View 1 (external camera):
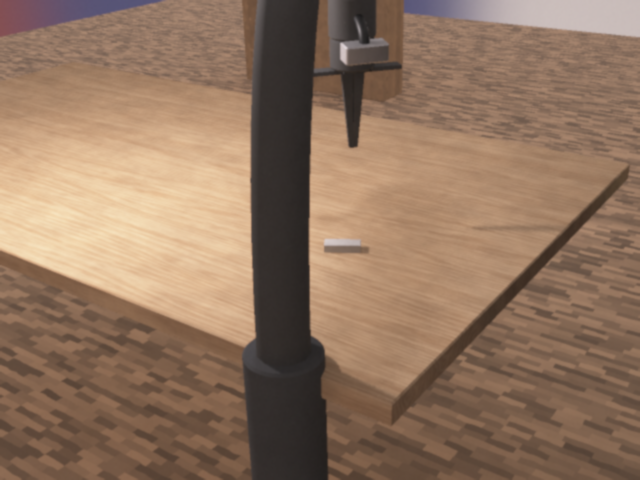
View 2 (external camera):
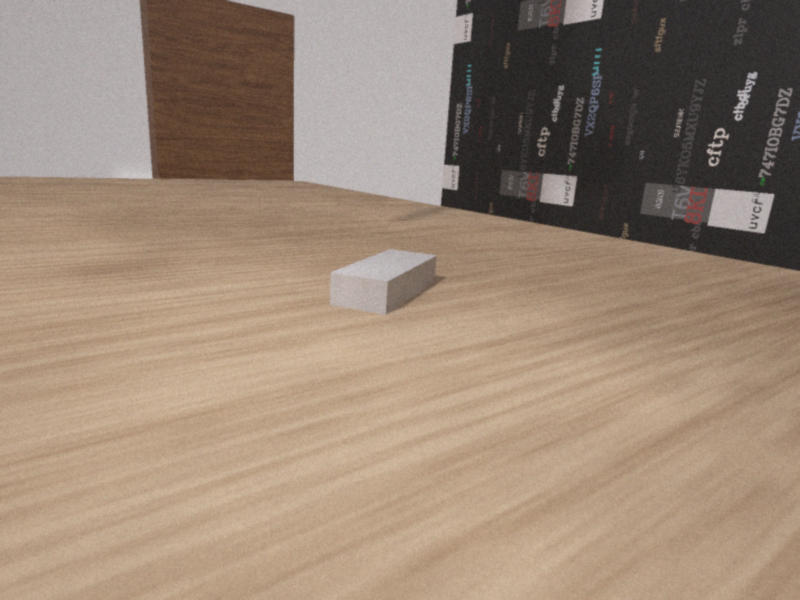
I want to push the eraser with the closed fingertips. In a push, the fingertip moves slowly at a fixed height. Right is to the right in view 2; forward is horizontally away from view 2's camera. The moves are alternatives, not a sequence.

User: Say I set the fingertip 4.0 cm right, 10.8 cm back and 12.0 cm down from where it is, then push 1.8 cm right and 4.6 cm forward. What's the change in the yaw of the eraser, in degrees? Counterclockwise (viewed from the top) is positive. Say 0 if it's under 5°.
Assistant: 0

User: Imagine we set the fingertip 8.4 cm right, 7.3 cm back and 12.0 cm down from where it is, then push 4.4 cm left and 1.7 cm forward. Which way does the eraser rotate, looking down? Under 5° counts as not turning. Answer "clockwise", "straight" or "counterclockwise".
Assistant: clockwise

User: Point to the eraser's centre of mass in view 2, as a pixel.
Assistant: (388, 277)
